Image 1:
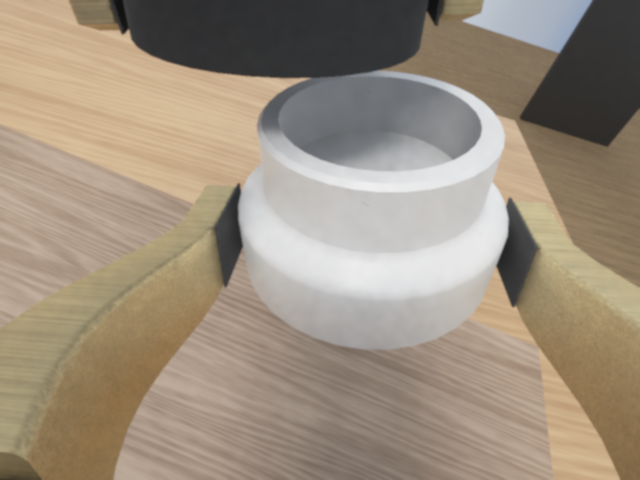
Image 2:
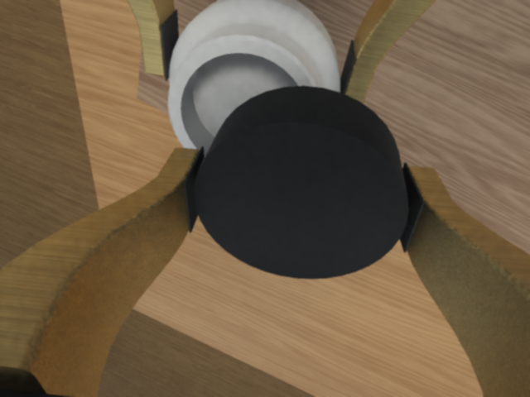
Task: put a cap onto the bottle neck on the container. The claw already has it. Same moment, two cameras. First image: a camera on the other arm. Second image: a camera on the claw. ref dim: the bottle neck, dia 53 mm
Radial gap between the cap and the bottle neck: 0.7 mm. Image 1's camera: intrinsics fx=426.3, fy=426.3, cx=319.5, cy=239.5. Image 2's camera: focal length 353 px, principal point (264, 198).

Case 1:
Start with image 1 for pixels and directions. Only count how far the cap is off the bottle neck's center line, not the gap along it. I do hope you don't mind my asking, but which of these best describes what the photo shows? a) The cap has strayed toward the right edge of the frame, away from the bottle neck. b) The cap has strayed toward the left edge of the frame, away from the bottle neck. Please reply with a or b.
b
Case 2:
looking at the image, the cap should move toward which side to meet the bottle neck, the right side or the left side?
the right side
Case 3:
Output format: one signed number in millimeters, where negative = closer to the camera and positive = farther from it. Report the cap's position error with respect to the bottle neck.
9.9
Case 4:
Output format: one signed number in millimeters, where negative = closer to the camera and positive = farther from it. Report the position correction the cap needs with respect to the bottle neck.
-9.9
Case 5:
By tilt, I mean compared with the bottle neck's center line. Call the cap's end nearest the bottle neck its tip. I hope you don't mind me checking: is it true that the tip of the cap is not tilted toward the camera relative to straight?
No
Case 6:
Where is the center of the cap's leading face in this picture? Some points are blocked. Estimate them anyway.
(279, 33)
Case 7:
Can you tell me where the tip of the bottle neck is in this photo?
(378, 115)
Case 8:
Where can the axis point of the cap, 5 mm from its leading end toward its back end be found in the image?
(279, 7)
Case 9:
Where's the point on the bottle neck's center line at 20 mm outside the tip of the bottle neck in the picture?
(388, 15)
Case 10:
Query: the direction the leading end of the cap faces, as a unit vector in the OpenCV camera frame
[-0.05, 0.78, 0.62]
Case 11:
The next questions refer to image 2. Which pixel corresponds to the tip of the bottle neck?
(243, 119)
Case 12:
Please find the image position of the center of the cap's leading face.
(302, 173)
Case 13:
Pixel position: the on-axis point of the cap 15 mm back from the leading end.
(297, 204)
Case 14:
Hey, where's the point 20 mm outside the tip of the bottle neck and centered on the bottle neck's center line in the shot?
(232, 149)
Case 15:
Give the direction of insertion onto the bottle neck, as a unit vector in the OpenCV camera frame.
[0.12, -0.61, 0.78]
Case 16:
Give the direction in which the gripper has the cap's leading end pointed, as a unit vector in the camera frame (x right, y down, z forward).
[0.17, -0.66, 0.73]
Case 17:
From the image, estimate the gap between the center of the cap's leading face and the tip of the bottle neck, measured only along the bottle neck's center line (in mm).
13.7 mm
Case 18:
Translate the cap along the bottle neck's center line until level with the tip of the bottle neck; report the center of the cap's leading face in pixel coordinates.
(303, 151)
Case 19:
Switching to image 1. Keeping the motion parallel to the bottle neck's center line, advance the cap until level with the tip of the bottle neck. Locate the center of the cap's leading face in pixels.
(283, 95)
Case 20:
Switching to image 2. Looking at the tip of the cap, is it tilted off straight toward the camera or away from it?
Toward
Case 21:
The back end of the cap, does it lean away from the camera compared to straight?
Yes
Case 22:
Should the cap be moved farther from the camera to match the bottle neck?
No
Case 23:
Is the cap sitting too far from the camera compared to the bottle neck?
Yes
